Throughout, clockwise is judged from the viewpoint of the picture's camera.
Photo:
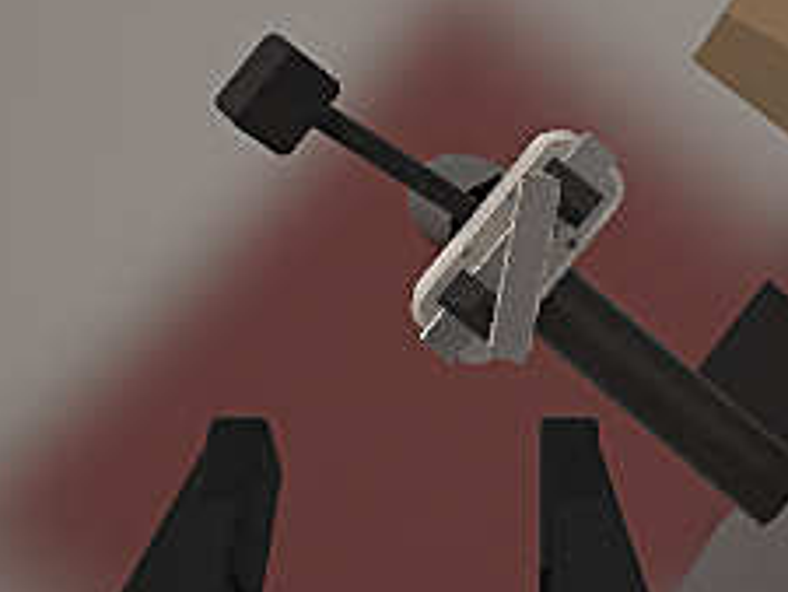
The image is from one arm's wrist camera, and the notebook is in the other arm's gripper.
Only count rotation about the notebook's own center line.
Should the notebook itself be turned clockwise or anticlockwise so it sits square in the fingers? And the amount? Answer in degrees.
clockwise, 28 degrees

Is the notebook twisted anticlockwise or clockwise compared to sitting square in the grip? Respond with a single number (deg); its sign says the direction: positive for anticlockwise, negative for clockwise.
28

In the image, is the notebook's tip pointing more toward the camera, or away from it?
toward
